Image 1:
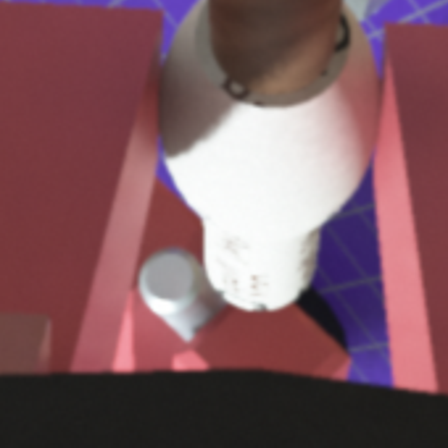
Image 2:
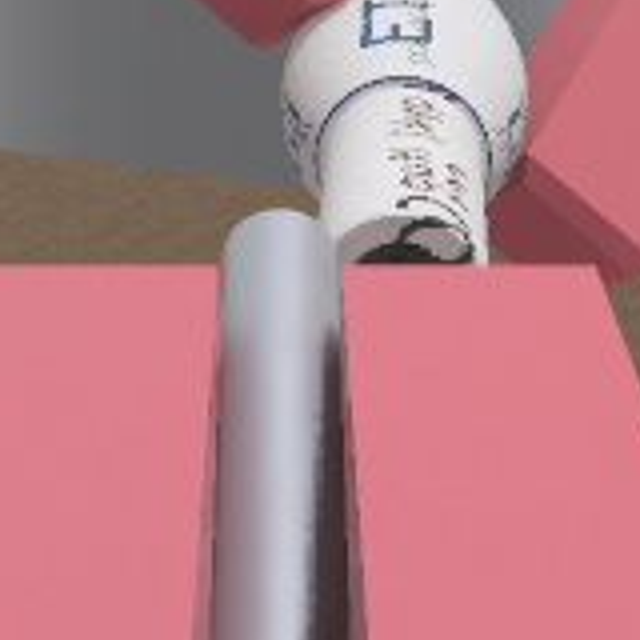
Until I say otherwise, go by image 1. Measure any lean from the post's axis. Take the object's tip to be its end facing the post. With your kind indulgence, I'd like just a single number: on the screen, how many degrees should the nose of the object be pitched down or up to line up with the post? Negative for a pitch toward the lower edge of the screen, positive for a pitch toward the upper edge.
+6°

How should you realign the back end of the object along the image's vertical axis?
Tilt it down

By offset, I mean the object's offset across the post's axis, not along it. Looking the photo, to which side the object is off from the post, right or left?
Right

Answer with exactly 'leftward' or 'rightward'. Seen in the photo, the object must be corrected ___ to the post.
leftward

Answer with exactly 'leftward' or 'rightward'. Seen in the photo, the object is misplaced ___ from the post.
rightward

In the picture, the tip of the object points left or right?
left

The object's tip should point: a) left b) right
b
